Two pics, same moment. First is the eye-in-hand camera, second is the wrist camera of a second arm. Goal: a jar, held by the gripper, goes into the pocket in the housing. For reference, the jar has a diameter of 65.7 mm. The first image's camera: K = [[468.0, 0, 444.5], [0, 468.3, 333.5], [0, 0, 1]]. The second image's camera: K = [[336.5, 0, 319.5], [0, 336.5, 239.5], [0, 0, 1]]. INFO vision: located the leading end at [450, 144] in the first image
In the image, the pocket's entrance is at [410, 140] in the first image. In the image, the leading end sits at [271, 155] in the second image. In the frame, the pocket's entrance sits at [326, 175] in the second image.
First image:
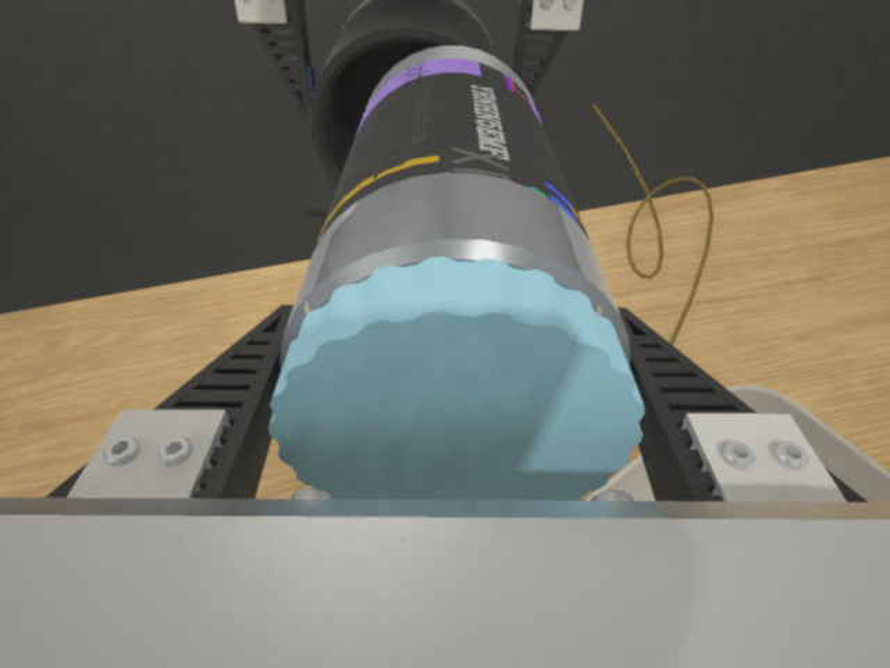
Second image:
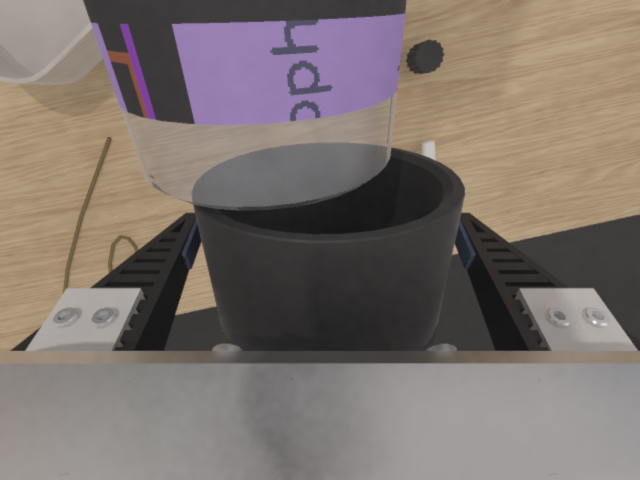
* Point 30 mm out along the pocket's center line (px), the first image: [405, 180]
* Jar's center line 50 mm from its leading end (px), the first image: [451, 210]
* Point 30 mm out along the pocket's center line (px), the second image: [325, 60]
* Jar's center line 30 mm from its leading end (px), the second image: [257, 29]
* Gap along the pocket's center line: 7.0 mm
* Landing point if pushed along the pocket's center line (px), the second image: [273, 178]
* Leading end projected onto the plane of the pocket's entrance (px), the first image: [450, 135]

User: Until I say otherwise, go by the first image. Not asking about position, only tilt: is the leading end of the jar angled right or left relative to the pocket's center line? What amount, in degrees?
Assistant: Right, 0.3 deg

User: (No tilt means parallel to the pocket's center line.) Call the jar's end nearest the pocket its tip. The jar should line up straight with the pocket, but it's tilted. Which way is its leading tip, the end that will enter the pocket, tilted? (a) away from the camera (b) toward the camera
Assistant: a

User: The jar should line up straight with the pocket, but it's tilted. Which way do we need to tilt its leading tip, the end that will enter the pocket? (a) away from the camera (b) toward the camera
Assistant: b

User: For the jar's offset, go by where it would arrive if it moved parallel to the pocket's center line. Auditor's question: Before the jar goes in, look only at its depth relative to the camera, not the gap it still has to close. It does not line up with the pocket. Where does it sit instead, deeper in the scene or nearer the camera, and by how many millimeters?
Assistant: Nearer the camera, 2.9 mm

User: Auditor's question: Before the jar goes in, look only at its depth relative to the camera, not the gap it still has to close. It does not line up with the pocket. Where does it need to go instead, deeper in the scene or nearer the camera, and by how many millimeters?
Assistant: Deeper in the scene, 2.9 mm

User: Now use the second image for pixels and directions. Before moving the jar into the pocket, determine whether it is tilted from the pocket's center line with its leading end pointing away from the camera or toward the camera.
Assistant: Away

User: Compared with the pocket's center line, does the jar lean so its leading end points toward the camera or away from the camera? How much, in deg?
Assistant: Away, 4.8 deg
